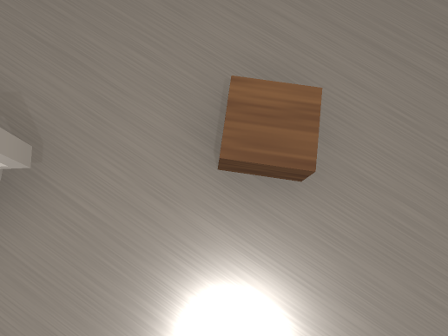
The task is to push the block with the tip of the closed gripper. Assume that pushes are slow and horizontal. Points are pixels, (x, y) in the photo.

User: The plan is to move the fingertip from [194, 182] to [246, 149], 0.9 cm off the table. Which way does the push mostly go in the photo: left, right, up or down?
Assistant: right

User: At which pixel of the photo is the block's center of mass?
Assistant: [267, 130]

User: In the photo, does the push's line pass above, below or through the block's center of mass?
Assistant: Through it

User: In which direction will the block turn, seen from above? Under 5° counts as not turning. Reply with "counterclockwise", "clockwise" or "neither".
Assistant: neither
